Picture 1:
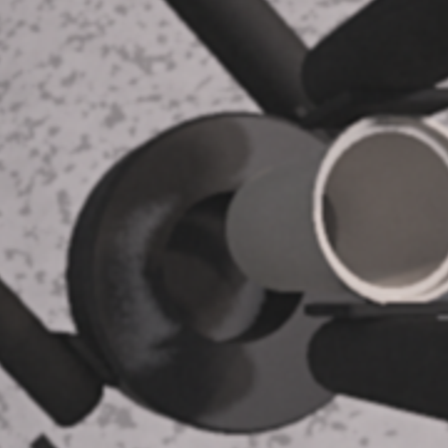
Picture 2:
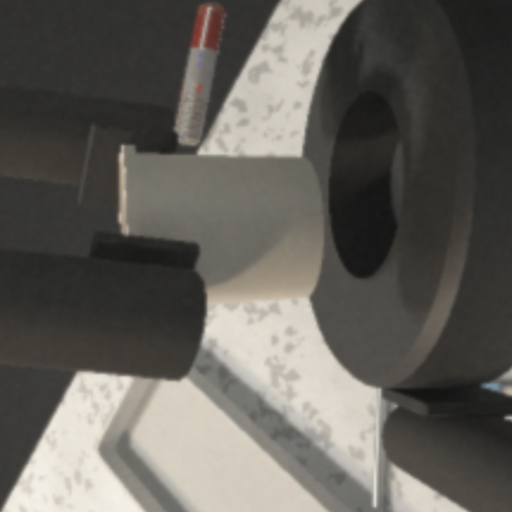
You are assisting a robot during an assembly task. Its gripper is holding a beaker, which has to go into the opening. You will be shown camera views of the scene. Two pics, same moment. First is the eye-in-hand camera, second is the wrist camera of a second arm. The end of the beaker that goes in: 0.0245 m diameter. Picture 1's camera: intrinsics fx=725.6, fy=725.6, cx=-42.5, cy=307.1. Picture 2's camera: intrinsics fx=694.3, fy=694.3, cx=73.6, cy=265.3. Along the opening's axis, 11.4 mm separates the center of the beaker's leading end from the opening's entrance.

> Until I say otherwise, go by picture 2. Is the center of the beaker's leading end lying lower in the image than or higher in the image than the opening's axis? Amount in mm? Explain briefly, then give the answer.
Leading end at (301, 227), opening at (361, 186)
Gap along the axis ≈ 11.4 mm
Pushed straight in, it lands at (366, 227)
Its miss has a component of 41.4 px toward the bottom of the picture
Scale that way ≈ 5.71 px/mm
Offset = 41.4 / 5.71 = 7.3 mm
Final answer: lower, 7.3 mm
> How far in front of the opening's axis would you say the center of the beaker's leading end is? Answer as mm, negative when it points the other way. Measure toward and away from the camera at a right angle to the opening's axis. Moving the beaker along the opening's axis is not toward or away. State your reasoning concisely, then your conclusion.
Picture 2: leading end at (301, 227), opening at (361, 186)
Picture 1: leading end at (283, 229), opening at (237, 267)
Let g be the gap along the axis, d the offset away from picture 2's camera, and s the offset downward in picture 2
s ≈ 7.2 mm
In picture 2 it looks 9.4 mm out along the axis: 0.93 g + 0.37 d - 0.01 s = 9.4
In picture 1 it looks -6.5 mm across the axis (down is positive): 0.84 d - 0.54 s = -6.5
Solving: g = 11.4 mm, d = -3.1 mm
Final answer: 3.1
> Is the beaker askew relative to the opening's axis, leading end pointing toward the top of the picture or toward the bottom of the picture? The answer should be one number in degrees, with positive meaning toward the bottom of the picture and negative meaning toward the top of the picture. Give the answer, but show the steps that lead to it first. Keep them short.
Leading end at (301, 227)
30 mm back along its center line: (128, 232)
If it were straight, that would be at (128, 228)
The difference has a component of 4.8 px toward the bottom of the picture
At about 5.7 px/mm, that's 4.8 / 5.7 = 0.8 mm
Its back end leans asin(0.8 / 30) = 2° that way, so its leading end points toward the top of the picture
Final answer: -2
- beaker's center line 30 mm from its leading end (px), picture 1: (397, 209)
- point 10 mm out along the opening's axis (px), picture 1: (262, 264)
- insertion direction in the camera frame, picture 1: [-0.12, 0.00, 0.99]
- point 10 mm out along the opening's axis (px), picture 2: (304, 186)
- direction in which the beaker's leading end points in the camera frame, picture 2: [1.00, -0.03, -0.04]
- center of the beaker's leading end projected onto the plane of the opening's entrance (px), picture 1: (253, 234)
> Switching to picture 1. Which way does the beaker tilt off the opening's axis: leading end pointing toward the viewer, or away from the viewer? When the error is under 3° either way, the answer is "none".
none
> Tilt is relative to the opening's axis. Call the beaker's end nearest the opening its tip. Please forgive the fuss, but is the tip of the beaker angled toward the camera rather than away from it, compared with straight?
Yes
